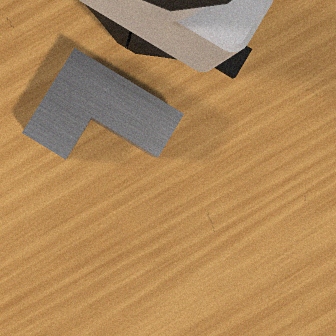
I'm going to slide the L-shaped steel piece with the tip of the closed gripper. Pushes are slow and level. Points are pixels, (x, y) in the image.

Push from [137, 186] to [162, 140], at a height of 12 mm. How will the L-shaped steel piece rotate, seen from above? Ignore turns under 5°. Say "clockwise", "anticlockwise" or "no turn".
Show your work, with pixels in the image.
In the image, it goes mostly up.
The center of mass is at [99, 110].
The push's line passes right of the center of mass.
Pushing up, right of the center of mass, turns it counterclockwise.
Answer: anticlockwise
